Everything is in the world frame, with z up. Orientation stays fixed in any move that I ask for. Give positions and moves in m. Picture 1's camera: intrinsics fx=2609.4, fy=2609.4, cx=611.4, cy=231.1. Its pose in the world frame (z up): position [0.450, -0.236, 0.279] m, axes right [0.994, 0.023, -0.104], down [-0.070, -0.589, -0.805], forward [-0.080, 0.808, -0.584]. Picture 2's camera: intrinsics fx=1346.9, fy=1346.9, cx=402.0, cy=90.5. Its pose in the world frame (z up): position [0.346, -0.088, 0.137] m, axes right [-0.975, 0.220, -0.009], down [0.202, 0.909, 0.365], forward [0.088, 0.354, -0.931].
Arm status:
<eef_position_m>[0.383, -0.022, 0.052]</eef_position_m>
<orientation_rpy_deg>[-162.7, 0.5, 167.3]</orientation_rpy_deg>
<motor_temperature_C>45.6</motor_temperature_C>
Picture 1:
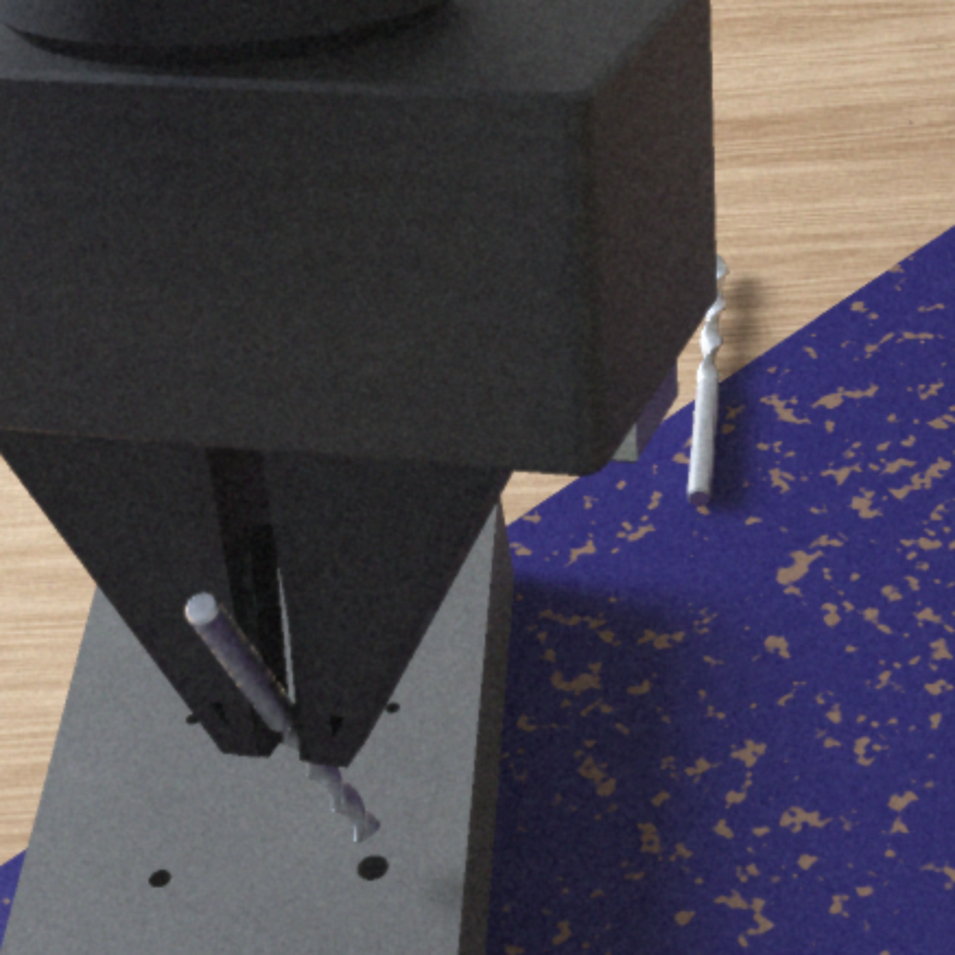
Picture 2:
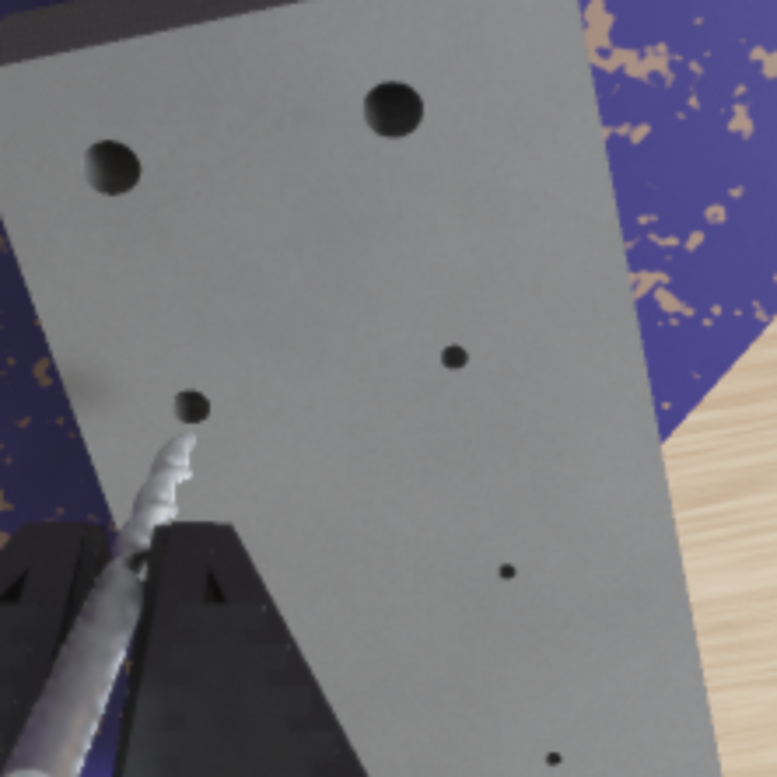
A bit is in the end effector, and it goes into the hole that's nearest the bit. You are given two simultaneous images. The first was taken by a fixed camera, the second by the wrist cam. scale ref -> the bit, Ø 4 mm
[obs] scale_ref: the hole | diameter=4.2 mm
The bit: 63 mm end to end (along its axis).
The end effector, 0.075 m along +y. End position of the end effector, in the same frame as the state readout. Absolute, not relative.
[0.383, 0.053, 0.052]
